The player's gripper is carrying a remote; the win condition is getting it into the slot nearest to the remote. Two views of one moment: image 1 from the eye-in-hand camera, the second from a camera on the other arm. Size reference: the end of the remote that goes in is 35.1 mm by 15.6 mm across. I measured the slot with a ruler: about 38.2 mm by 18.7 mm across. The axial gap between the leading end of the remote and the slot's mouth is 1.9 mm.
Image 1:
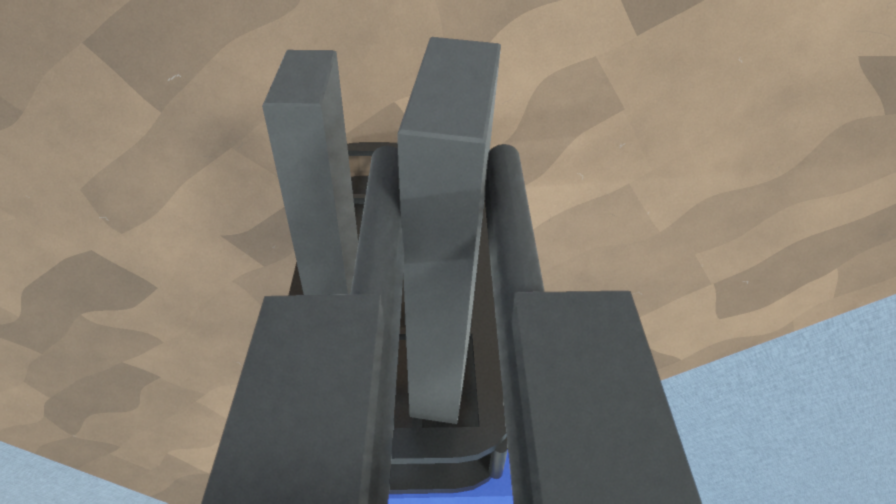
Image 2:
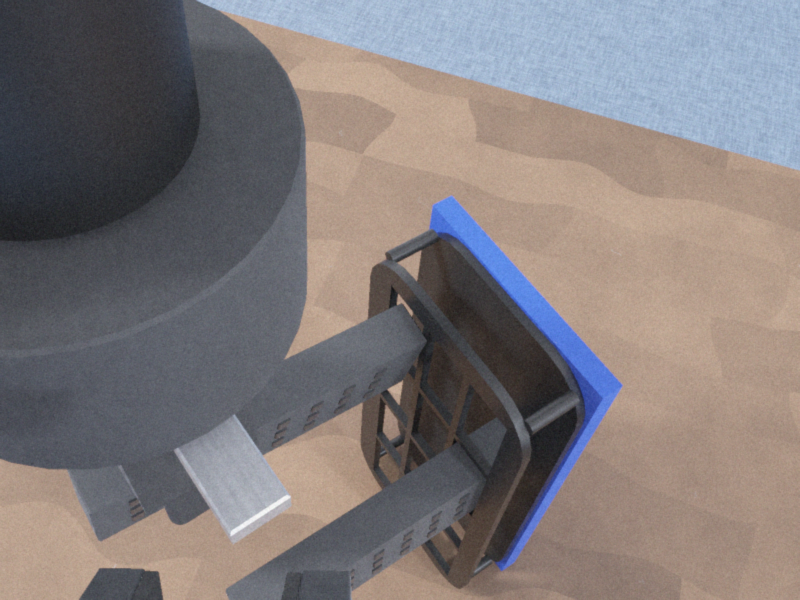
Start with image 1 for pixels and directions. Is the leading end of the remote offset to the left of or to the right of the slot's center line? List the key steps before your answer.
Leading end at (441, 373), slot at (449, 377)
Gap along the axis ≈ 1.9 mm
Pushed straight in, it lands at (441, 376)
Its miss has a component of 7.7 px to the left
Scale that way ≈ 2.86 px/mm
Offset = 7.7 / 2.86 = 2.7 mm
=> Left
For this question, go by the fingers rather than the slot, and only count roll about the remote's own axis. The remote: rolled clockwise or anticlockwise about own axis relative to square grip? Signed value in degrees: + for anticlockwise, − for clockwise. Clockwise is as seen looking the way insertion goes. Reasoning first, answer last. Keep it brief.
Across its leading end, its midline runs from (420, 370) to (461, 376)
Square in the fingers, that would run from (420, 373) to (462, 373)
So it's rolled about 9° clockwise
=> -9
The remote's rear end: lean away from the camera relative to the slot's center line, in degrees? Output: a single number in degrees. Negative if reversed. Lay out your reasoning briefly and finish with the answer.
If it were straight, the remote would be seen about 34° from end-on
It's seen about 29° from end-on
Its rear end leans 34 - 29 = 5° nearer to the camera, so its leading end points further from the camera
=> -5
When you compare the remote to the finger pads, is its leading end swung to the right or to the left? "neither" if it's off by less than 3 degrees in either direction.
neither
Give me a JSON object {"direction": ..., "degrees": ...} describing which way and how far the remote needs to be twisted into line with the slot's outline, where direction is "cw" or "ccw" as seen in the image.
{"direction": "ccw", "degrees": 10}
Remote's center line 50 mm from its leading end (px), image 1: (445, 284)
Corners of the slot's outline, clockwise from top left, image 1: (422, 333), (472, 333), (479, 426), (421, 427)
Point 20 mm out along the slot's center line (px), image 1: (450, 341)
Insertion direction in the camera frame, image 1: [-0.03, 0.73, 0.68]
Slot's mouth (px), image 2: (403, 334)
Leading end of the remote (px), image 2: (403, 343)
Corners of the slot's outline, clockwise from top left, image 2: (391, 285), (423, 325), (414, 380), (385, 342)
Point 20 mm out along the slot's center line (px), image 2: (355, 361)
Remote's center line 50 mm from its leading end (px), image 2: (276, 407)
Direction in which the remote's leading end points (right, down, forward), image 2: [0.81, -0.39, 0.43]
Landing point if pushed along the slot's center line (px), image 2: (407, 340)
